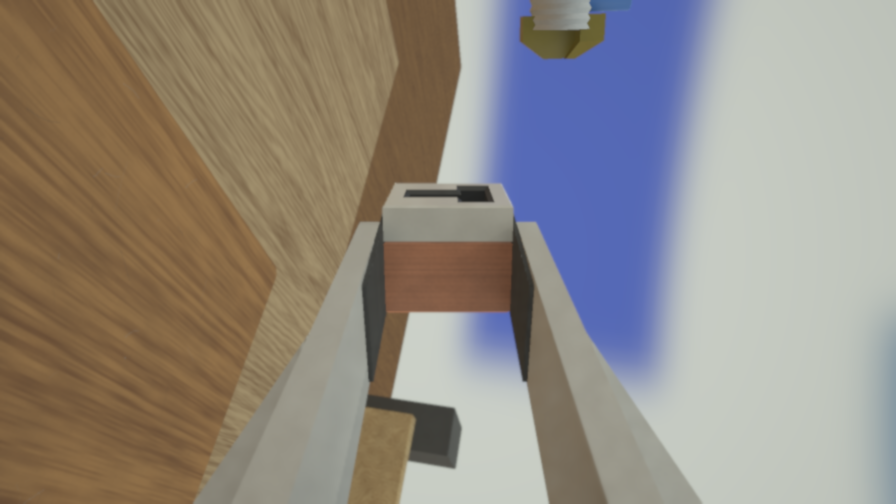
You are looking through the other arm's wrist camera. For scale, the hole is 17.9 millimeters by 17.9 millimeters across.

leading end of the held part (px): [557, 58]
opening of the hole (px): [447, 193]
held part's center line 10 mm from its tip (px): [559, 13]
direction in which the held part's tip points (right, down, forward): [0.03, 0.93, 0.38]
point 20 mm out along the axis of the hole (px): [447, 103]
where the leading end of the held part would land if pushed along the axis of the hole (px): [550, 182]
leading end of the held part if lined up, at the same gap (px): [447, 56]
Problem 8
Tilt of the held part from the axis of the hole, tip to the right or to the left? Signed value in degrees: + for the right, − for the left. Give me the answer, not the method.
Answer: 1
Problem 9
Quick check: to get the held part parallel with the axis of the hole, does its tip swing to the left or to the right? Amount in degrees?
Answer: left, 1°
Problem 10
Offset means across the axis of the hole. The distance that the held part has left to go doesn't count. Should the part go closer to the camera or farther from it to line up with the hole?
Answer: Closer
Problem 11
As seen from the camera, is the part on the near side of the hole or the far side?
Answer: far
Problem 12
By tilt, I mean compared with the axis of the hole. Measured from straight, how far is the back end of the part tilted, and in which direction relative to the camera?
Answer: 5°, toward the camera
